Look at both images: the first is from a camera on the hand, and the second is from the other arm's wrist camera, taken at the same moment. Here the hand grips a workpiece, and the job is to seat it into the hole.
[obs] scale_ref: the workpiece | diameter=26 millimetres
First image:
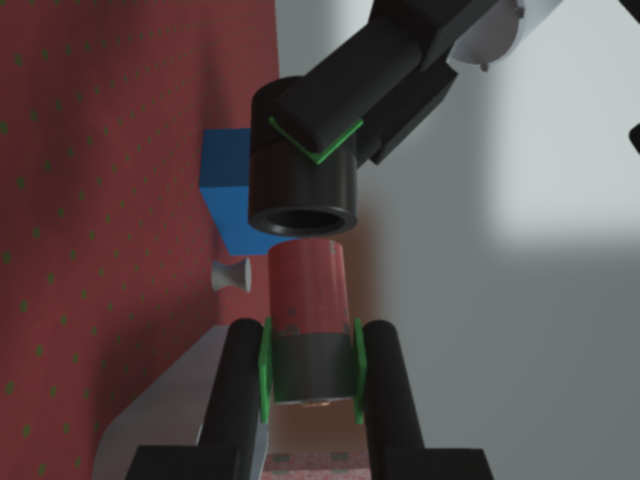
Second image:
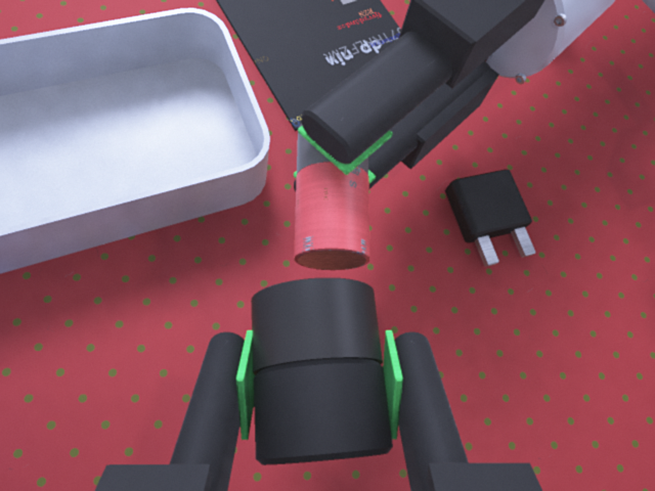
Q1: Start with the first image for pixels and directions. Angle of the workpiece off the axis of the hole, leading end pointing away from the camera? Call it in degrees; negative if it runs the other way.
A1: 5

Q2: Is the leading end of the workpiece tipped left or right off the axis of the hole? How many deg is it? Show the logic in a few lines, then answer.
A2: Leading end at (304, 250)
50 mm back along its center line: (315, 401)
If it were straight, that would be at (304, 401)
The difference has a component of 10.4 px right
At about 3.15 px/mm, that's 10.4 / 3.15 = 3.3 mm
Its tail end leans asin(3.3 / 50) = 4° that way, so its leading end points left
Final answer: Left, 4°

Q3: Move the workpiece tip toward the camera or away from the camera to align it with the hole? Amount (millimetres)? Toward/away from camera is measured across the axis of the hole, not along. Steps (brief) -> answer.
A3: The first image: leading end at (304, 250), hole at (302, 223)
The second image: leading end at (332, 260), hole at (312, 296)
Let g be the gap along the axis, d the offset away from the first image's camera, and s the offset to the right in the first image
s ≈ 0.7 mm
In the first image it looks 9.3 mm out along the axis: 0.96 g + 0.29 d = 9.3
In the second image it looks 7.4 mm across the axis (right is positive): -0.99 d + 0.1 s = 7.4
Solving: g = 11.9 mm, d = -7.4 mm
Final answer: Away, 7.4 mm

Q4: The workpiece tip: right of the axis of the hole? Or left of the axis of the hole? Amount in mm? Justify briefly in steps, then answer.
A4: Leading end at (304, 250), hole at (302, 223)
Gap along the axis ≈ 12.0 mm
Pushed straight in, it lands at (304, 217)
Its miss has a component of 2.0 px right
Scale that way ≈ 2.77 px/mm
Offset = 2.0 / 2.77 = 0.7 mm
Final answer: Right, 0.7 mm
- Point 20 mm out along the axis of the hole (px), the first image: (302, 276)
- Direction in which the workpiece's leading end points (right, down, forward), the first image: [-0.08, -0.94, 0.34]
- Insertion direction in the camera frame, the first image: [-0.01, -0.97, 0.26]
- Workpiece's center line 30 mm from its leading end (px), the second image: (332, 180)
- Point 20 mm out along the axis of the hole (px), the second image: (308, 240)
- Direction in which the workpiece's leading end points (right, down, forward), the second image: [-0.01, 0.95, -0.31]
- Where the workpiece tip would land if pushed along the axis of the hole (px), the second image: (335, 294)

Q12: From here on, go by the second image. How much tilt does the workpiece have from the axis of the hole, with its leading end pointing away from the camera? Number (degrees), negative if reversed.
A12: 3

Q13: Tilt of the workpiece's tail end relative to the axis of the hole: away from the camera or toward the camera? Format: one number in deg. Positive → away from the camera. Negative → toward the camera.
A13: -3

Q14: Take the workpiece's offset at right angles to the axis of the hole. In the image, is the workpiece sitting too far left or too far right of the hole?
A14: Right

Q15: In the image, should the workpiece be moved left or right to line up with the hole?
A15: Left
